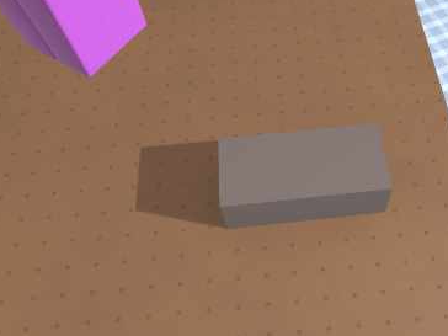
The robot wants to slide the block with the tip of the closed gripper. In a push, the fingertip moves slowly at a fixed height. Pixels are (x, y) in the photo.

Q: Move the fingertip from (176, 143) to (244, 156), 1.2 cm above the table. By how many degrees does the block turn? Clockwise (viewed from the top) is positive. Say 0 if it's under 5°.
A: 0
